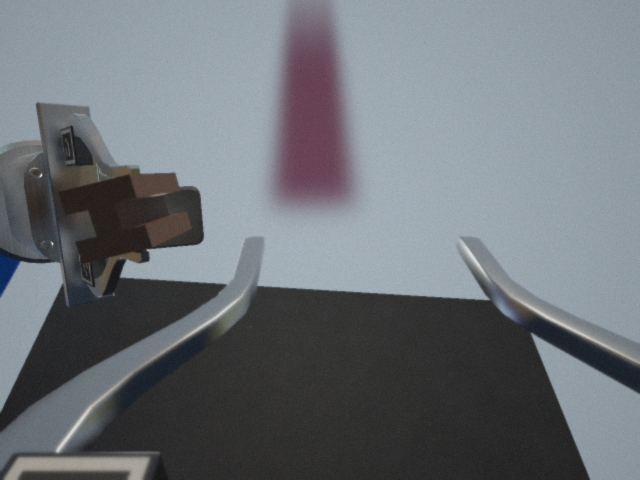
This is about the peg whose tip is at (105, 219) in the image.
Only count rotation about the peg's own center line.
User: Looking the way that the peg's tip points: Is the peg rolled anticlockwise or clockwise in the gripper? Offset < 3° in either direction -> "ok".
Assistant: clockwise

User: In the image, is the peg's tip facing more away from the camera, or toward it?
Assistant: toward

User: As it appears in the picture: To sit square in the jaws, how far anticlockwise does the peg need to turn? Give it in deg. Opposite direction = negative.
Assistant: -11
